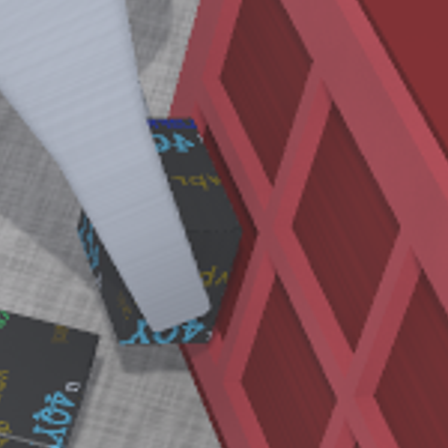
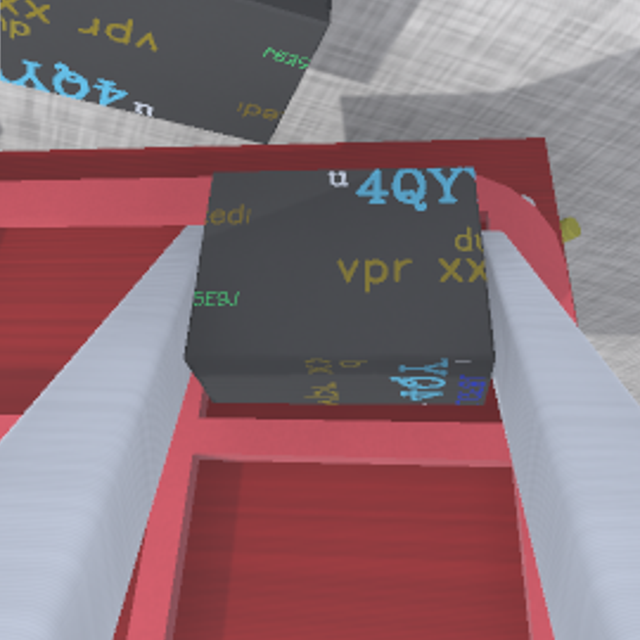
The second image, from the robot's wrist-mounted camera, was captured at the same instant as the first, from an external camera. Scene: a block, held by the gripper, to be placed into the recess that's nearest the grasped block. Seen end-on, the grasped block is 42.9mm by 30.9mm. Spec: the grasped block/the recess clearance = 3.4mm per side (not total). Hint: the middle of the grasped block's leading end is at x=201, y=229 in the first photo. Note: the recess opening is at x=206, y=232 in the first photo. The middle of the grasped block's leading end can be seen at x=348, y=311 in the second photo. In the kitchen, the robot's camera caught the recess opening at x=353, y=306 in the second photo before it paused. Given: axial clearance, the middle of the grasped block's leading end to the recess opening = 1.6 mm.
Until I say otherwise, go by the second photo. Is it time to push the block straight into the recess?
Yes. It's lined up and straight, so slide it straight in.
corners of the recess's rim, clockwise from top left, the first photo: x=196, y=98, x=258, y=232, x=216, y=366, x=158, y=232
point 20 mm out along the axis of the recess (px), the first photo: x=120, y=235
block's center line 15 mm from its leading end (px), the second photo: x=341, y=272
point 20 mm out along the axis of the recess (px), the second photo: x=343, y=253
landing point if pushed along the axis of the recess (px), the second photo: x=349, y=314
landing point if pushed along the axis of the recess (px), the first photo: x=208, y=229
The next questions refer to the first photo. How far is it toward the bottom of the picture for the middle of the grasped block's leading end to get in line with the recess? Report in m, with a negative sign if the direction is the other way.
0.0007
